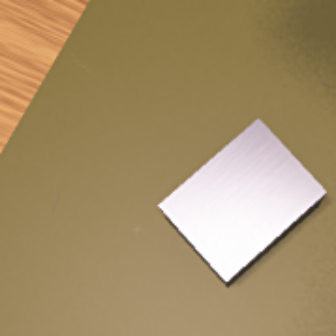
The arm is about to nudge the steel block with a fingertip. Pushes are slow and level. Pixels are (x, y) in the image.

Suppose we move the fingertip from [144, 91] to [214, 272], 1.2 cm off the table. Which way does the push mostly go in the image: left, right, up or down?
down

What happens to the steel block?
It slides, and turns counterclockwise by about 55° (seen from above).
